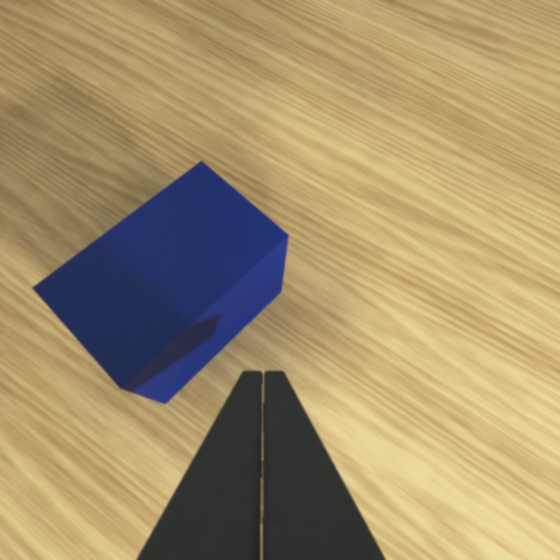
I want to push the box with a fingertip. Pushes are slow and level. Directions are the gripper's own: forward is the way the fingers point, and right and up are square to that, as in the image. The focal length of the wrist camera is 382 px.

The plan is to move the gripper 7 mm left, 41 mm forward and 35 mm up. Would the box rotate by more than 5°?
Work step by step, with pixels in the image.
The push goes from (263, 386) to (244, 226).
In the image, it goes mostly up.
The center of mass is at (182, 290). Projected to the push's height, it's at (170, 269).
The push's line passes right of the center of mass.
Pushing up, right of the center of mass, turns it counterclockwise.
Answer: Yes.

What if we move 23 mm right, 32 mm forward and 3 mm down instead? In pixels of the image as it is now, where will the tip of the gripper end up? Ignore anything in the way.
(324, 332)

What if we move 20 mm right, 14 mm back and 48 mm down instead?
(323, 535)
